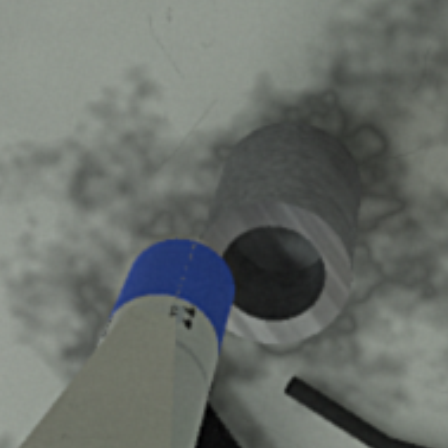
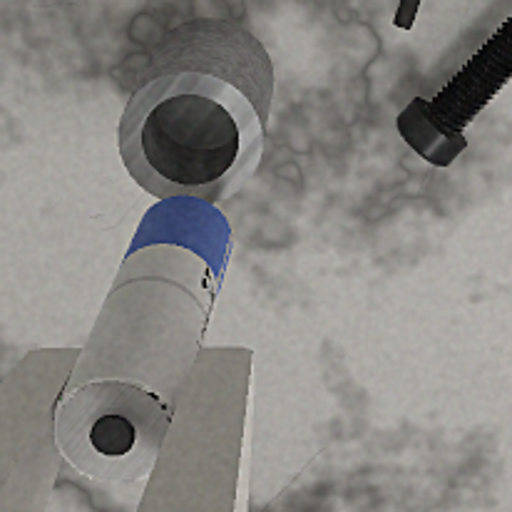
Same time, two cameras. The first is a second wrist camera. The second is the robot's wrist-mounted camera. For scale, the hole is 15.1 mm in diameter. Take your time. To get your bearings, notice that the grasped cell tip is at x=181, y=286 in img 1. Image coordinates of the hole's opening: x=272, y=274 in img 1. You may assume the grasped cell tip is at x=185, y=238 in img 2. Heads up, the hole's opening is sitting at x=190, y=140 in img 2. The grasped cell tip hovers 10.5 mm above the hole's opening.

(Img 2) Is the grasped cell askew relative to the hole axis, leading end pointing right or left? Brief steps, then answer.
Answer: Leading end at x=185, y=238
50 mm back along its center line: x=114, y=432
If it were straight, that would be at x=130, y=431
The difference has a component of 15.3 px left
At about 8.86 px/mm, that's 15.3 / 8.86 = 1.7 mm
Its tail end leans asin(1.7 / 50) = 2° that way, so its leading end points right
=> right
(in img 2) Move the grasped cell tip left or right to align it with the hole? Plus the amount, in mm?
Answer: left, 3.6 mm
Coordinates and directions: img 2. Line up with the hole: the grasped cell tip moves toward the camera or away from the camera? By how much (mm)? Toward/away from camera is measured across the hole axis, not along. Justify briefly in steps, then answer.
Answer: Img 2: leading end at x=185, y=238, hole at x=190, y=140
Img 1: leading end at x=181, y=286, hole at x=272, y=274
Let g be the gap along the axis, d the offset away from img 2's camera, and s the offset to the right in img 2
s ≈ 3.6 mm
In img 2 it looks 14.1 mm out along the axis: 0.38 g + 0.92 d - 0.02 s = 14.1
In img 1 it looks 4.0 mm out along the axis: 0.48 g - 0.35 d + 0.8 s = 4.0
Solving: g = 10.4 mm, d = 11.1 mm
=> toward, 11.1 mm
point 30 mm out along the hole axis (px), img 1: x=246, y=391
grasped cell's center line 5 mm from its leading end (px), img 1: x=175, y=303
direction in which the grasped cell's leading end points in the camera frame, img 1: [0.00, -0.29, 0.96]
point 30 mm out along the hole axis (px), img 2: x=163, y=223
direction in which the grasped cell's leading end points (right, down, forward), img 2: [0.00, -0.29, 0.96]
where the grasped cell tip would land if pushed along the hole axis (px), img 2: x=193, y=208
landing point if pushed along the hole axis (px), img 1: x=193, y=250
